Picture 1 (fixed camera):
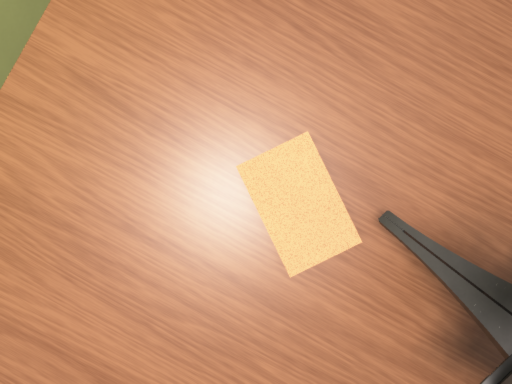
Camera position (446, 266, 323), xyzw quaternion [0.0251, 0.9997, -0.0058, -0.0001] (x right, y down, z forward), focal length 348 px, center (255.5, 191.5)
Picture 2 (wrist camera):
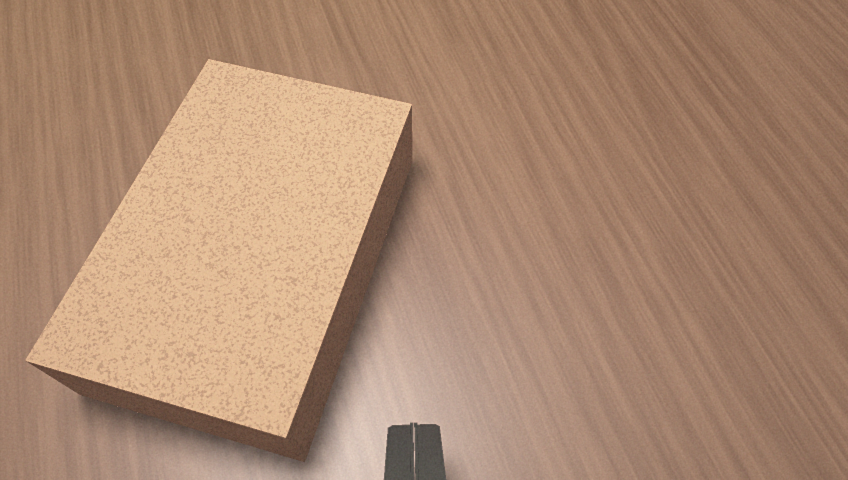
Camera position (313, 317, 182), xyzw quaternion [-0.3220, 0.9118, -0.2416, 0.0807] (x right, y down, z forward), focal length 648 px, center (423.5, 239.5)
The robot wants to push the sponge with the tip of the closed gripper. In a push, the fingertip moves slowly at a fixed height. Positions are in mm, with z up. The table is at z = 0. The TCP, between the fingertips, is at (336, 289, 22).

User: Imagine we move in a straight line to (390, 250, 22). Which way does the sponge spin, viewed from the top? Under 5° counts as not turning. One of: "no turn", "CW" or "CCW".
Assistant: CCW
